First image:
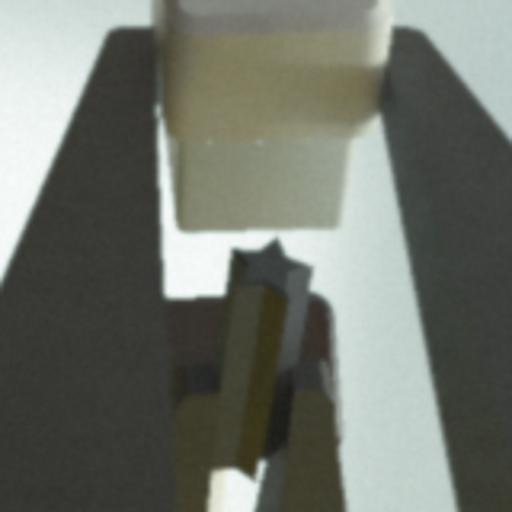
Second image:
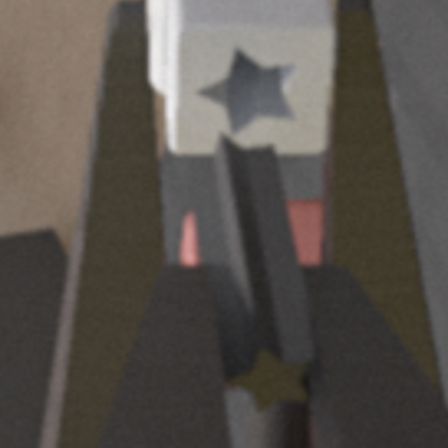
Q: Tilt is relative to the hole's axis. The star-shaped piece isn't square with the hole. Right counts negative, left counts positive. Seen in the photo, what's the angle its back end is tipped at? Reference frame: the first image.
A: 3°
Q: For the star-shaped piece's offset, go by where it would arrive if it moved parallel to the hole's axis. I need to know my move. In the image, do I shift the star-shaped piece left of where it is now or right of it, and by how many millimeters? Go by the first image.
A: Left of it, 2 mm
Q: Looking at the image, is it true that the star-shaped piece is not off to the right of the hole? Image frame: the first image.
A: No
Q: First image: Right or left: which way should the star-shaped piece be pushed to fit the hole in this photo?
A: It should be pushed to the left.
